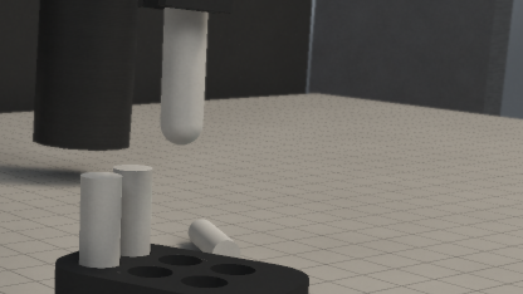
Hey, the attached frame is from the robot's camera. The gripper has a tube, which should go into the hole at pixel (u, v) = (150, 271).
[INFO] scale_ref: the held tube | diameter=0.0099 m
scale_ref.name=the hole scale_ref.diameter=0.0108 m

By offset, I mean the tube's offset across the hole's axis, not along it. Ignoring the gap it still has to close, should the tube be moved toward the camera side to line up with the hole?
Yes

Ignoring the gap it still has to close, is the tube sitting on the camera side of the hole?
No

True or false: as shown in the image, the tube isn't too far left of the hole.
True

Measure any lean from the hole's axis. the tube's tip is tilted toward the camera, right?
yes
